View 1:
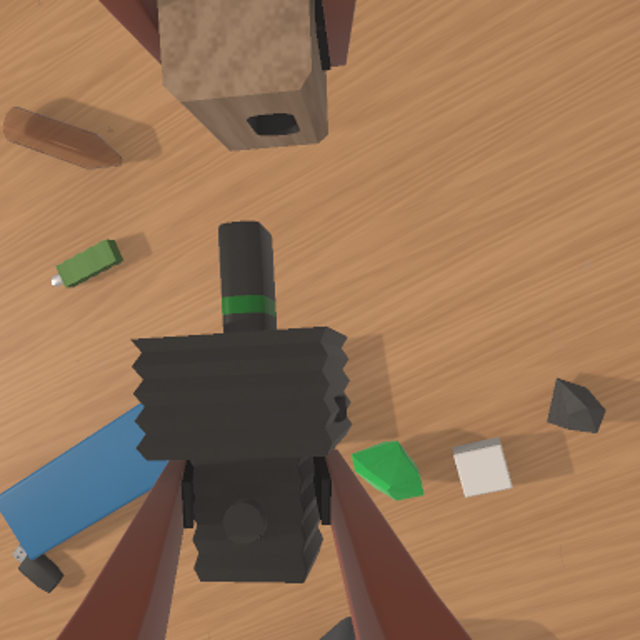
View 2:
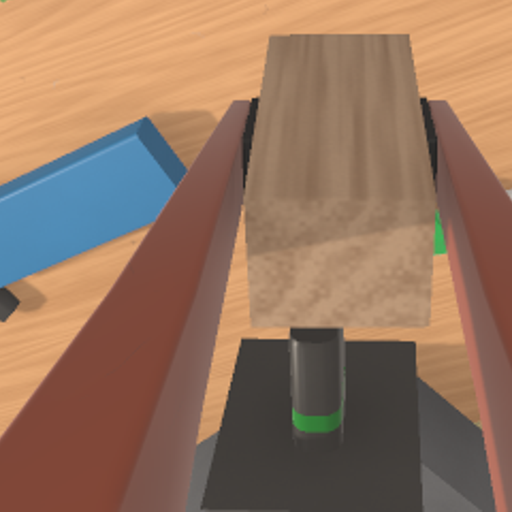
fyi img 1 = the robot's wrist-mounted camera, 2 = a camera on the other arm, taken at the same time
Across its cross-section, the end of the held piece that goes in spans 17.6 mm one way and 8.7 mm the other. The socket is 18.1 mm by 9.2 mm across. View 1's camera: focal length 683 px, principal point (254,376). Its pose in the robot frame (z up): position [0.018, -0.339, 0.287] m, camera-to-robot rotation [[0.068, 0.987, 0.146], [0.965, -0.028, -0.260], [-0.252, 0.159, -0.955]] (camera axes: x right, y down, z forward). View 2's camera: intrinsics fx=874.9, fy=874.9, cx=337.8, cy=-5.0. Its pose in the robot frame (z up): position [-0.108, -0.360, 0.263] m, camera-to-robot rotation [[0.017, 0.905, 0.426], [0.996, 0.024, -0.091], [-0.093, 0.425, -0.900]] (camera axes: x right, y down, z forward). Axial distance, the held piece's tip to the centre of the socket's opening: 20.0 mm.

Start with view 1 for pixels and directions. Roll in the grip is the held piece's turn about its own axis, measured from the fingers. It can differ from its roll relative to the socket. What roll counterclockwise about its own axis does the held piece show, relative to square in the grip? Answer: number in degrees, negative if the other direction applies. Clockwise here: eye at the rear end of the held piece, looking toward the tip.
13
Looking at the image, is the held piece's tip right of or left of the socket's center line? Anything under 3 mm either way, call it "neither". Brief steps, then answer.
Tip at (245,230), socket at (274,125)
Gap along the axis ≈ 20.0 mm
Pushed straight in, it lands at (240,130)
Its miss has a component of 33.6 px left
Scale that way ≈ 4.94 px/mm
Offset = 33.6 / 4.94 = 6.8 mm
=> left
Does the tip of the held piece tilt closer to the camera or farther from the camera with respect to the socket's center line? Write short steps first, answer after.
Tip at (245,230)
50 mm back along its center line: (258,469)
If it were straight, that would be at (257,464)
The difference has a component of 7.2 px closer to the camera
At about 1.19 px/mm, that's 7.2 / 1.19 = 6.1 mm
Its rear end leans asin(6.1 / 50) = 7° that way, so its tip points farther from the camera
=> farther
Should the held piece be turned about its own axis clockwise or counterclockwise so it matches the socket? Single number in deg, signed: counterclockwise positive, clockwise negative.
-3
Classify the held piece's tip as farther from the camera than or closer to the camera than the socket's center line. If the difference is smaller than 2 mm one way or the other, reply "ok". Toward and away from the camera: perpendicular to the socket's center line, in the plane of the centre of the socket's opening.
farther
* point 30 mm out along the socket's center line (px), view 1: (281,276)
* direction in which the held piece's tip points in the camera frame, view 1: [-0.05, -1.00, 0.00]
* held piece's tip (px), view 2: (316,311)
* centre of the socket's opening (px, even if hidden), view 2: (357,226)
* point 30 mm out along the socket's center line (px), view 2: (356,360)
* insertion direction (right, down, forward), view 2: [0.00, -0.92, -0.40]
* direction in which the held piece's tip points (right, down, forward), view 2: [-0.02, -0.96, -0.29]
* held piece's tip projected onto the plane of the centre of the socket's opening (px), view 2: (315,219)
